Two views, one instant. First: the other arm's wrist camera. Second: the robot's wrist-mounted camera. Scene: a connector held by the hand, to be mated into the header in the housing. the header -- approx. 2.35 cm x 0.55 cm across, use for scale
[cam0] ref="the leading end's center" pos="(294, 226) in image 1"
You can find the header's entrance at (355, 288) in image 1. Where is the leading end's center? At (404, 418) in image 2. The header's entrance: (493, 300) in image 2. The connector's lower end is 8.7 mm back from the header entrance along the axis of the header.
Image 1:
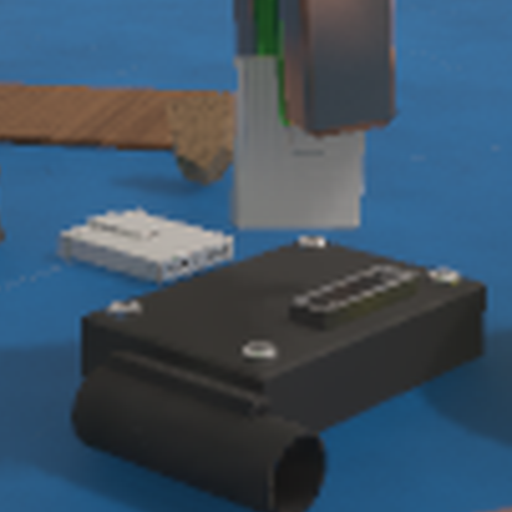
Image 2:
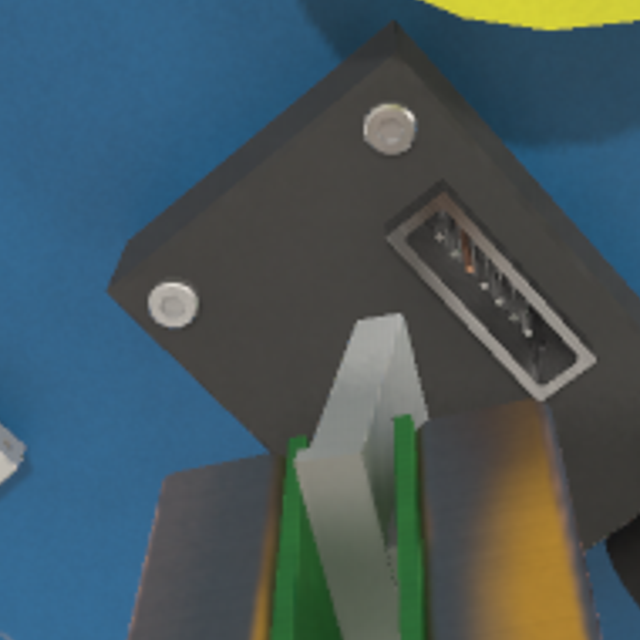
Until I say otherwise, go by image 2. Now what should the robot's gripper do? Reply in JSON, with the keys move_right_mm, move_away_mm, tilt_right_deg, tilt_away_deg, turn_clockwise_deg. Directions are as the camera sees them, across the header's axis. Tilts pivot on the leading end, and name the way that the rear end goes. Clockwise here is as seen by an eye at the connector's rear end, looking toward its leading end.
{"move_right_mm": 10.6, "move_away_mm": -7.9, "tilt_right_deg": 7, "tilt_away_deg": 5, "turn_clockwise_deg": -27}

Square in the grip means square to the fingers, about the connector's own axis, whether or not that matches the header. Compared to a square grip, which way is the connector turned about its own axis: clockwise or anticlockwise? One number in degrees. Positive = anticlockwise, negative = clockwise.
-0.5
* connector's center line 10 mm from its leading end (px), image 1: (298, 171)
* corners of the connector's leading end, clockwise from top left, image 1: (229, 225), (348, 223), (360, 228), (239, 229)
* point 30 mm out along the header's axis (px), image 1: (358, 121)
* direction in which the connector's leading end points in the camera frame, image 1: [-0.04, 0.99, 0.15]
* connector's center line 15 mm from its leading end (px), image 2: (386, 495)
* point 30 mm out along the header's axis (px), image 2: (523, 460)
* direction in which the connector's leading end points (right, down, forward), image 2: [0.13, -0.26, 0.96]
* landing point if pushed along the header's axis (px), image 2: (402, 375)
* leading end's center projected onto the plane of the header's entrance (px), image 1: (294, 272)

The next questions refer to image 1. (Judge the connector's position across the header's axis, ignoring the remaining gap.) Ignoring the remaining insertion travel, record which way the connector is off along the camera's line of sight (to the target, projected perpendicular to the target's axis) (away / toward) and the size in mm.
Away, 7.8 mm

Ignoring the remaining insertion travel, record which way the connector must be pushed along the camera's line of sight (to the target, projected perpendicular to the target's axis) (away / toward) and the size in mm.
Toward, 7.8 mm
